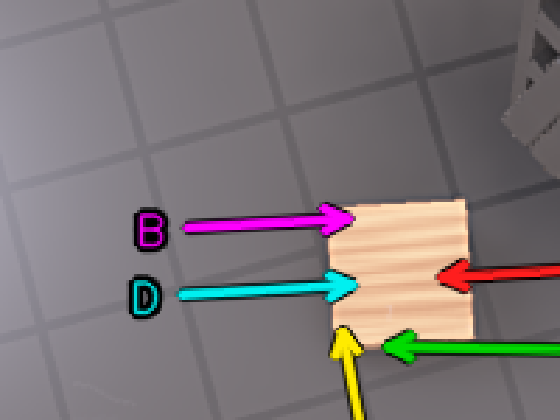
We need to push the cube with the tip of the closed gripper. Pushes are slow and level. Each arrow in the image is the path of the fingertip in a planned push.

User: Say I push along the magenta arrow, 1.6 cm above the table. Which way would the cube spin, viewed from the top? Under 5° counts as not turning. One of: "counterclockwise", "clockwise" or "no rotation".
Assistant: clockwise
